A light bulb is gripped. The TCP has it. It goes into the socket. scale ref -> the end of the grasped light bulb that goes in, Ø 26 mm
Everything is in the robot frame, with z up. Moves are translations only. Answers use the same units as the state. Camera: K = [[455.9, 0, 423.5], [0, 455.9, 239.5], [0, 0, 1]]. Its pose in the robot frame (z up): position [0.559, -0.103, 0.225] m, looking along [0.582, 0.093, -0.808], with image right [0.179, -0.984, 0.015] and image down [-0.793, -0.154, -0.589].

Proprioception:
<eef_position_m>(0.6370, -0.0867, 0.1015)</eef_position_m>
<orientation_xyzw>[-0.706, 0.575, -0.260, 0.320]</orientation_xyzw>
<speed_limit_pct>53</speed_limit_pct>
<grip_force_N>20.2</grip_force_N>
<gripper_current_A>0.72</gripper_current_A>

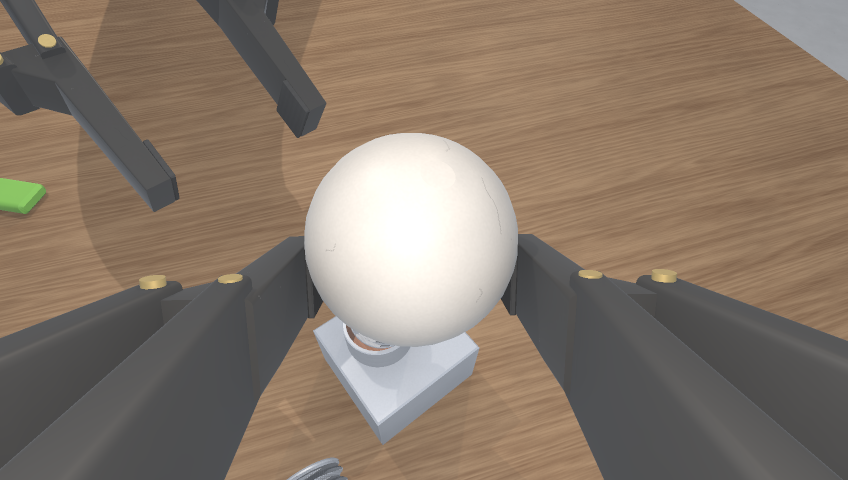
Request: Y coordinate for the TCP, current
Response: -0.0867
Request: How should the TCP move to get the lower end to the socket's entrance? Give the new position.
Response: (0.6419, -0.0834, 0.0880)
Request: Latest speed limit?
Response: 53%
